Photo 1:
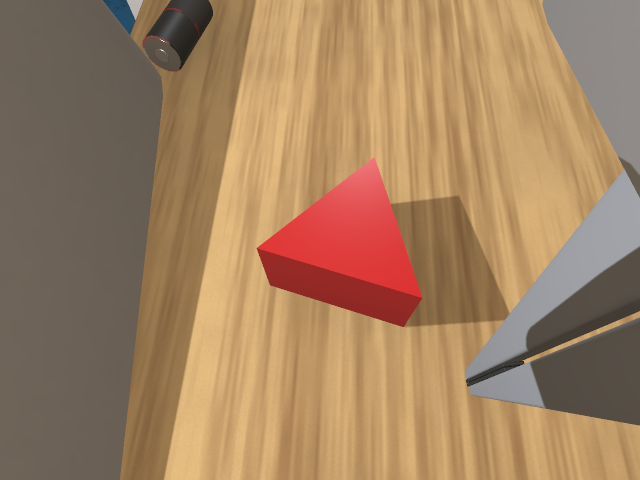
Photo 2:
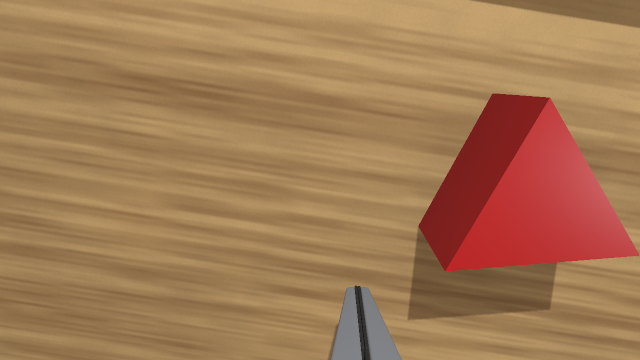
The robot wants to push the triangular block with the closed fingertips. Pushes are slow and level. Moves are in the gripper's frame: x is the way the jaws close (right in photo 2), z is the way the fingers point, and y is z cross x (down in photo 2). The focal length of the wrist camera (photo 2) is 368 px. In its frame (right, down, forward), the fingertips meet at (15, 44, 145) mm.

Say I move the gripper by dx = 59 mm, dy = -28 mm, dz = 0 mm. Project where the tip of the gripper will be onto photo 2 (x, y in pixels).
(519, 227)

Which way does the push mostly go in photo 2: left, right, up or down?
right

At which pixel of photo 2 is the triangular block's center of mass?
(513, 193)

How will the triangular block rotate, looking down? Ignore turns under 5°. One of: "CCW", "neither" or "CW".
CCW
